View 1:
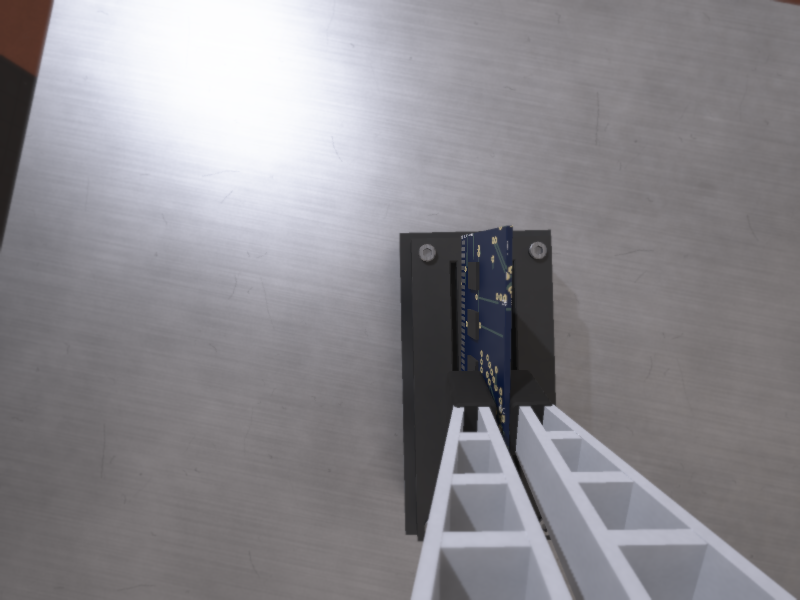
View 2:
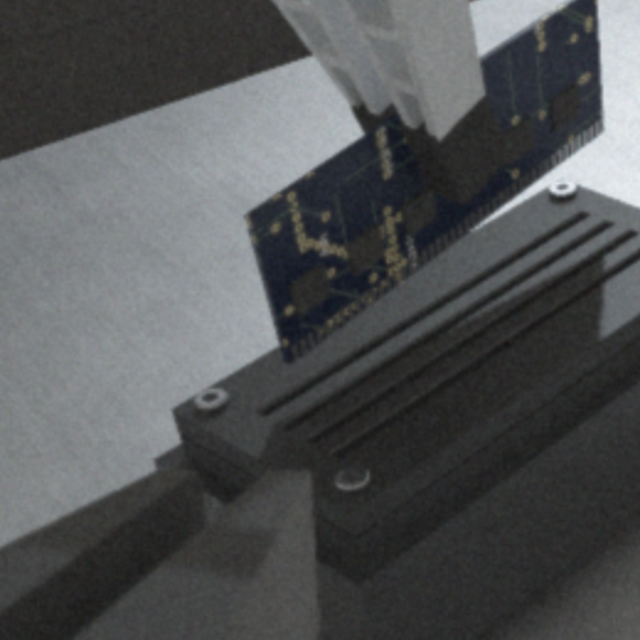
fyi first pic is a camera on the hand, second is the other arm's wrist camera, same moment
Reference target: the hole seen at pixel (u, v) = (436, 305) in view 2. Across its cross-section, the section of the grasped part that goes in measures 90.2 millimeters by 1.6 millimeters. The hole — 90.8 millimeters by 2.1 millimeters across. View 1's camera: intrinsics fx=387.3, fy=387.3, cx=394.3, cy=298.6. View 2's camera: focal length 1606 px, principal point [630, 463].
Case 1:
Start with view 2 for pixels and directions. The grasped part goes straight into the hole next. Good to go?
No. Swing the grasped part's rear end 10° further from the camera, pivoting on its leading end. Move the grasped part 5.7 mm to the left and 4.1 mm nearer to the camera. Then push it straight in.
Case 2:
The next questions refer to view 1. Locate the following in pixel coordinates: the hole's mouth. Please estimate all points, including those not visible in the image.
[456, 387]
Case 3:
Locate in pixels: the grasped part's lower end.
[463, 373]
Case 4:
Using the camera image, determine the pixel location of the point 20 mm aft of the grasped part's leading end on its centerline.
[484, 394]
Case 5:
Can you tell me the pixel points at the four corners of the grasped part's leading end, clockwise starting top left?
[461, 242], [466, 242], [465, 496], [460, 496]
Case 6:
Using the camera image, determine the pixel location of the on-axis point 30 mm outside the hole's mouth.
[472, 409]
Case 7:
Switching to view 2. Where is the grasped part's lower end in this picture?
[455, 239]
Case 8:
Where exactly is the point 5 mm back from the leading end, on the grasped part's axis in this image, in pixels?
[452, 220]
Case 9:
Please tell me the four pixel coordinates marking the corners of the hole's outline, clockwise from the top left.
[265, 406], [576, 215], [583, 218], [272, 410]
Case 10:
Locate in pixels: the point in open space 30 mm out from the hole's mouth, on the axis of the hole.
[415, 172]
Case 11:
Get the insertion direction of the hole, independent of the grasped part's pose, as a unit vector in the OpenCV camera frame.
[0.06, 0.78, 0.62]
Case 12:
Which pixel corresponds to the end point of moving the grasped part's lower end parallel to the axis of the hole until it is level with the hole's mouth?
[462, 291]
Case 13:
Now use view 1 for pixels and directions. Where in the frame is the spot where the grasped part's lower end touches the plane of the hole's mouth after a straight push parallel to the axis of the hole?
[457, 368]
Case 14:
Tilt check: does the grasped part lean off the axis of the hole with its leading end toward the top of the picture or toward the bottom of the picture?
up
